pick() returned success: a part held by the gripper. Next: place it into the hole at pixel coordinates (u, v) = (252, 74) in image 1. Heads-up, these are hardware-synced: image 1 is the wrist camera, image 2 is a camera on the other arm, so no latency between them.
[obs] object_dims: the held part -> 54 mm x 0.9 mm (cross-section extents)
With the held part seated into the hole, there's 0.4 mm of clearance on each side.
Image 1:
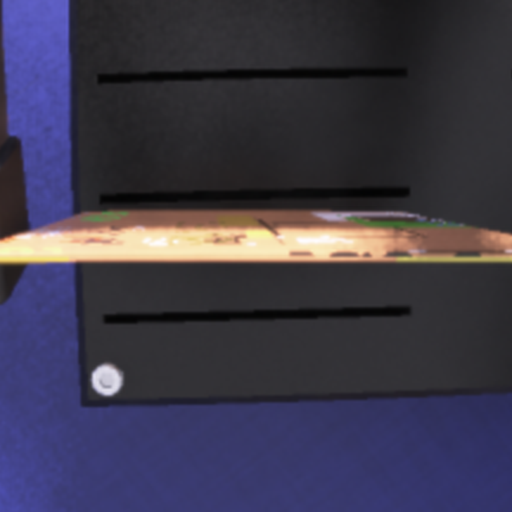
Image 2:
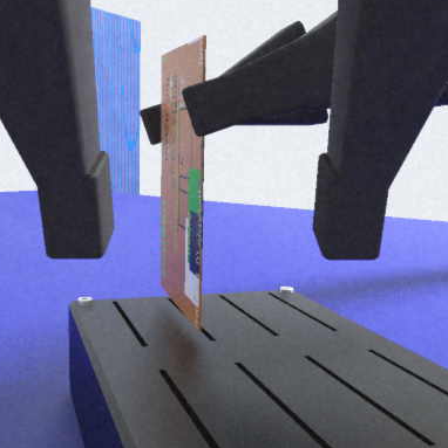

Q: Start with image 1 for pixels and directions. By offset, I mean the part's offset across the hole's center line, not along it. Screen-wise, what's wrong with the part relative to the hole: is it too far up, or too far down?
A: It's too far down on the screen.

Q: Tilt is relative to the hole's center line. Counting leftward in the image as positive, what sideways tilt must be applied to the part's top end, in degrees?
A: 2°

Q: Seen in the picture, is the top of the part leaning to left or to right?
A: right

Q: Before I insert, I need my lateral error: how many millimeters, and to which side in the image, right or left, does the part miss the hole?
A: 1 mm, left

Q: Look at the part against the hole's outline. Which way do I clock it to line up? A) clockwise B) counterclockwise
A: B

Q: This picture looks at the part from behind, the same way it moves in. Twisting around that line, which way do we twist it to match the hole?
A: Counterclockwise.

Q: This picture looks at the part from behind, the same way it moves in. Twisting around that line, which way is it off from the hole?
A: Clockwise.
